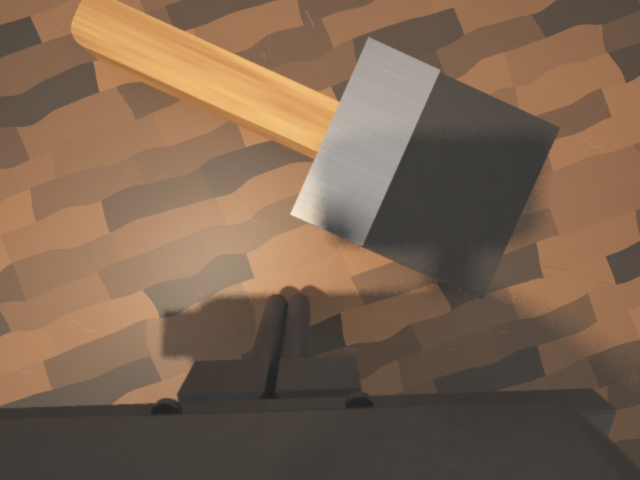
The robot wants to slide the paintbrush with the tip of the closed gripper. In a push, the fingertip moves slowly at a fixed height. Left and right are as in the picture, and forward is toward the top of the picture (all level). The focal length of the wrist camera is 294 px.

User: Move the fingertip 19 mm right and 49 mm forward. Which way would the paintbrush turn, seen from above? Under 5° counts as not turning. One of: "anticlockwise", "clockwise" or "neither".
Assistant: neither

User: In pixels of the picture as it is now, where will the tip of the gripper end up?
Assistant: (341, 173)

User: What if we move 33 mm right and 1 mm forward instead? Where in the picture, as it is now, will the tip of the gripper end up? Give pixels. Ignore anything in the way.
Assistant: (381, 310)

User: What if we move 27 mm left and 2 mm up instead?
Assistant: (210, 314)

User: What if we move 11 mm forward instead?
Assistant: (288, 280)

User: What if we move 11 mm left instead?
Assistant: (257, 312)
